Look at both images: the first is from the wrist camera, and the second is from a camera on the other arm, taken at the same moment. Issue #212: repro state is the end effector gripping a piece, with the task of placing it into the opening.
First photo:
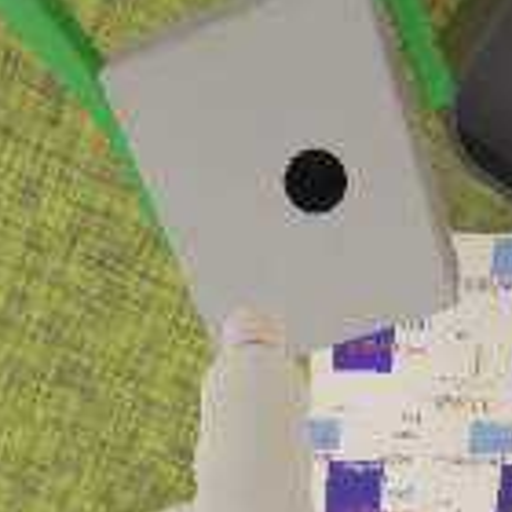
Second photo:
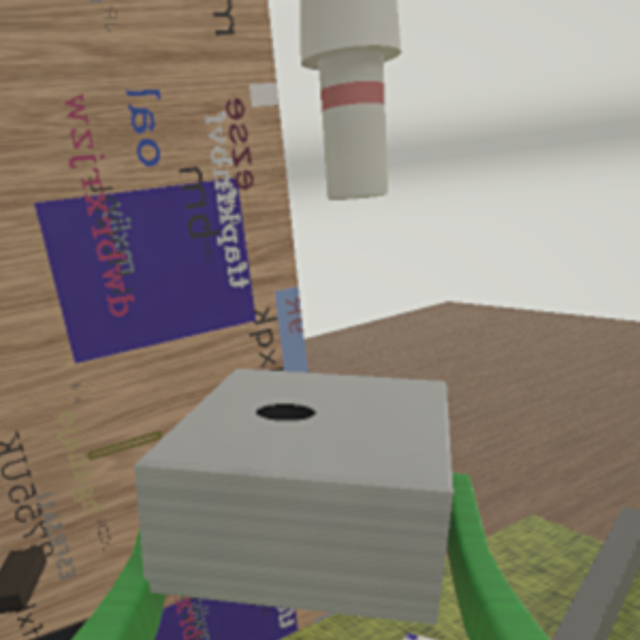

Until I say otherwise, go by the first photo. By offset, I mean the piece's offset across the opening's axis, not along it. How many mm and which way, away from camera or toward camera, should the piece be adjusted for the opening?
11 mm toward the camera.
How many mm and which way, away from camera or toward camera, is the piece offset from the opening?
11 mm away from the camera.
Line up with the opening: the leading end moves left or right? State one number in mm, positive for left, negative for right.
-2
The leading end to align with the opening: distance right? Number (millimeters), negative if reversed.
2
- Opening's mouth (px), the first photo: [315, 182]
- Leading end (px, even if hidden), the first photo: [255, 334]
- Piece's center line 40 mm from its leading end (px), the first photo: [254, 498]
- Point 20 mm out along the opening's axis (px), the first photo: [302, 233]
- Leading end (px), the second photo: [357, 197]
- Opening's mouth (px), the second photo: [285, 412]
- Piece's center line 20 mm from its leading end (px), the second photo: [349, 28]
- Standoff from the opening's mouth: 29 mm
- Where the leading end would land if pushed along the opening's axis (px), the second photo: [347, 401]
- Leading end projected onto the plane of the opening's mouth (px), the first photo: [279, 250]
